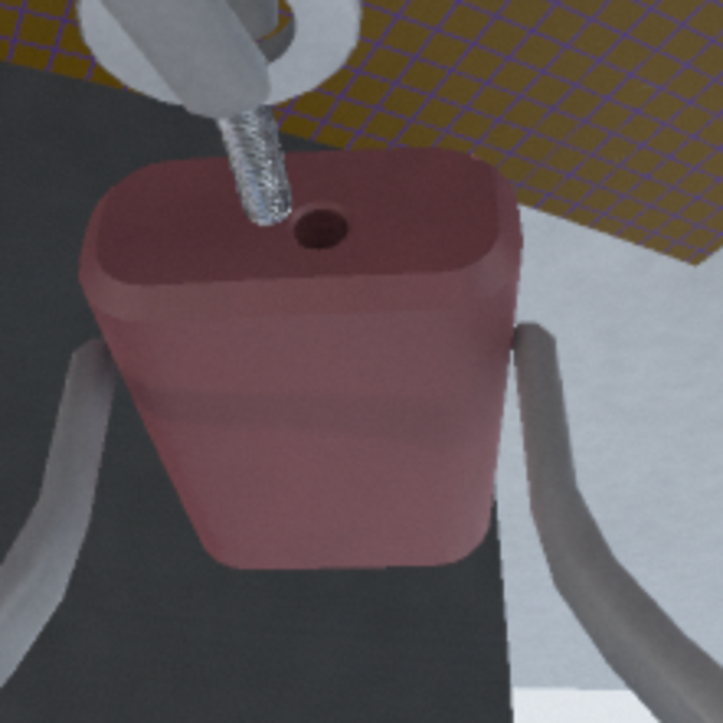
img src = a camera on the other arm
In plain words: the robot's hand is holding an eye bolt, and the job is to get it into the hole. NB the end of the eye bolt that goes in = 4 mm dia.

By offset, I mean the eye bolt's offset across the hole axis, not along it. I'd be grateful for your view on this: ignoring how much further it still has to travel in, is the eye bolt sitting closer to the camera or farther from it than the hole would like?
farther

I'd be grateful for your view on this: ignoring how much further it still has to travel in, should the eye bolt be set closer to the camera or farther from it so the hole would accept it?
closer

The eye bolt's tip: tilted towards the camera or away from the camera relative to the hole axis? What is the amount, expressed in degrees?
away, 10.8°

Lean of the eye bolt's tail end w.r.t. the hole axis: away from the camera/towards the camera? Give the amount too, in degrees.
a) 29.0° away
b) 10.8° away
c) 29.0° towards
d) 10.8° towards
d

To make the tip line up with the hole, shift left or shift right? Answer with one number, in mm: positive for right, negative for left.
3.9

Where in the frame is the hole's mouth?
(320, 224)

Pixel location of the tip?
(268, 205)

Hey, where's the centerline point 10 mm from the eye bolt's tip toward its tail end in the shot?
(249, 130)

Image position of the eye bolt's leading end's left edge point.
(243, 210)

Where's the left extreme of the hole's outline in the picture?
(292, 229)

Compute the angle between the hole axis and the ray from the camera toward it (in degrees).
42.9°

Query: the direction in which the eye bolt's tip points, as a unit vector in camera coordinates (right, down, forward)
[0.03, 0.32, 0.95]

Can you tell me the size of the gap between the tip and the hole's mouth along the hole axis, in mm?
2.5 mm

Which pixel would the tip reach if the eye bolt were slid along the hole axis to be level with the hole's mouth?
(272, 226)
